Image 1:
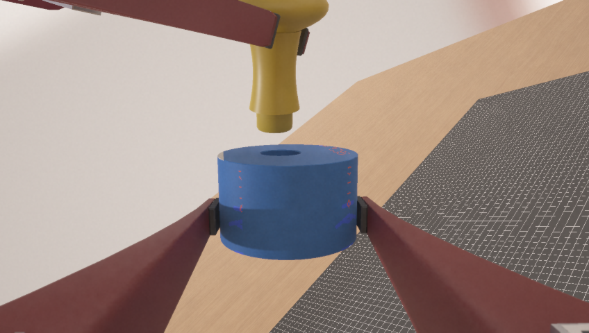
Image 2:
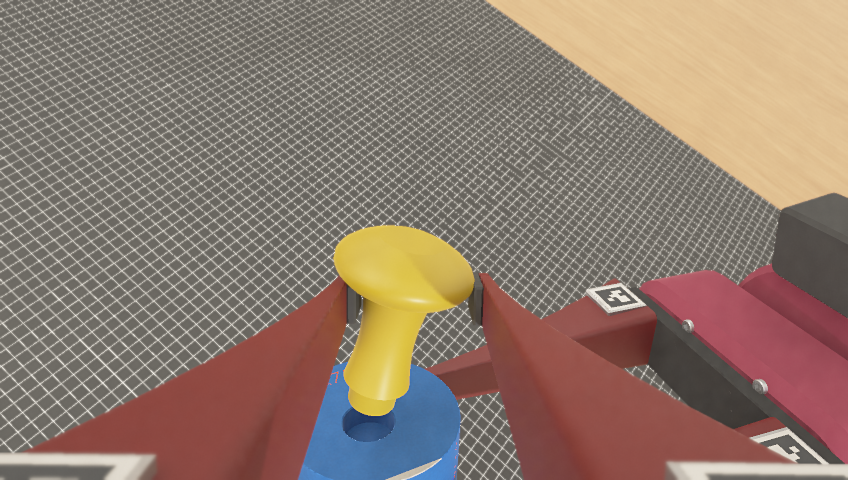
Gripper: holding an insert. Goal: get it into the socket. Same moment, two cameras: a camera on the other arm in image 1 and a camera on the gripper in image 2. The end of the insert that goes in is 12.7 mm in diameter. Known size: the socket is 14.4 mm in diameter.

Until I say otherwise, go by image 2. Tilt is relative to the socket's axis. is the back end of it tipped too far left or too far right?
right

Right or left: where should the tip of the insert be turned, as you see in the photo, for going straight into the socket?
right

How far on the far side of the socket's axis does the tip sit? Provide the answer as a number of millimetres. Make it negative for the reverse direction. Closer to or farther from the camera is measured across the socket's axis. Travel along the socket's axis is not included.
-1.9

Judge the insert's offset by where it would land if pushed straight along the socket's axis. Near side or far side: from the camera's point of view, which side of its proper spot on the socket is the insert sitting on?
Near side

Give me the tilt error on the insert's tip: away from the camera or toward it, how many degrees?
Toward the camera, 3.9°

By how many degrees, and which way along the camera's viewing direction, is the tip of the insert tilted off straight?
3.9° toward the camera
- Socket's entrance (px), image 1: [280, 152]
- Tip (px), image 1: [274, 127]
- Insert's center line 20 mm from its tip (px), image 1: [274, 71]
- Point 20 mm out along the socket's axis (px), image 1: [279, 96]
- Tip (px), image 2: [370, 400]
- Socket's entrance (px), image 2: [368, 421]
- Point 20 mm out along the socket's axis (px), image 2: [367, 363]
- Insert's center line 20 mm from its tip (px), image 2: [386, 337]
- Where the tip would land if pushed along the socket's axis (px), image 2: [371, 426]
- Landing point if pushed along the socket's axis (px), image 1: [274, 152]

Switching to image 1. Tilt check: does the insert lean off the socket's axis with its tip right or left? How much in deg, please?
0.6 deg left

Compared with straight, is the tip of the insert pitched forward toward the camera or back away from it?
The tip is pitched back away from the camera.
